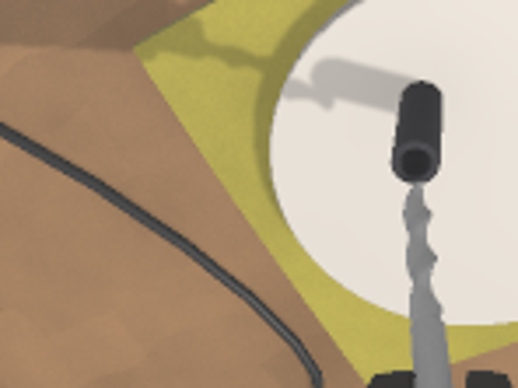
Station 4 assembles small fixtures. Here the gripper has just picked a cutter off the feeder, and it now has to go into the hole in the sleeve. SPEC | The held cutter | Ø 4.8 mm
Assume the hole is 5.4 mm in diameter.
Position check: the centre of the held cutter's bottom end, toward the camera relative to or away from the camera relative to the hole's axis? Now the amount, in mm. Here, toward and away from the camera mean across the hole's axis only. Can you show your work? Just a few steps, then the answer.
Leading end at [416, 193], hole at [415, 163]
Gap along the axis ≈ 1.5 mm
Pushed straight in, it lands at [416, 189]
Its miss has a component of 25.4 px away from the camera
Scale that way ≈ 5.11 px/mm
Offset = 25.4 / 5.11 = 5.0 mm
Final answer: 5.0 mm away
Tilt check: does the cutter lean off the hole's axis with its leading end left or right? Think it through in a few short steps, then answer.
Leading end at [416, 193]
30 mm back along its center line: [425, 306]
If it were straight, that would be at [407, 307]
The difference has a component of 18.1 px right
At about 7.16 px/mm, that's 18.1 / 7.16 = 2.5 mm
Its tail end leans asin(2.5 / 30) = 5° that way, so its leading end points left
Final answer: left
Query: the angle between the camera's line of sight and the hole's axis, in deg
30
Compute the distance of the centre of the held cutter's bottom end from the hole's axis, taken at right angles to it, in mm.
5.0
